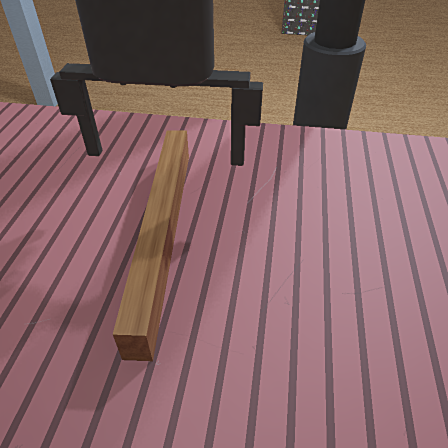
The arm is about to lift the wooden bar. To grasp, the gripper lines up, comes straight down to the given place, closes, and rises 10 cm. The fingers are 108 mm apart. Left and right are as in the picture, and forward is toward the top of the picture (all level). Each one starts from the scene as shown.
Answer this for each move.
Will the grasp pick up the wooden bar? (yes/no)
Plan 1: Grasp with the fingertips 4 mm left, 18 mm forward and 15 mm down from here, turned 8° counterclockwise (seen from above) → no
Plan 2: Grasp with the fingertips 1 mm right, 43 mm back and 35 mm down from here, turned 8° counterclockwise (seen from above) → yes
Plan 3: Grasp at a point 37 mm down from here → no
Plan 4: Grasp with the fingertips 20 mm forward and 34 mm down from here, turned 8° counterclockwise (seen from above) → yes
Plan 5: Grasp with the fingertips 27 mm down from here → no
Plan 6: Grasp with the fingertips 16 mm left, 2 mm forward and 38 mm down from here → no
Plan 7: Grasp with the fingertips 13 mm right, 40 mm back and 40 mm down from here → no
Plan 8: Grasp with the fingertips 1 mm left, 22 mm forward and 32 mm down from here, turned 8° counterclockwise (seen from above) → yes
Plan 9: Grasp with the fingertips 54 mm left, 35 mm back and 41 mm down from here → no
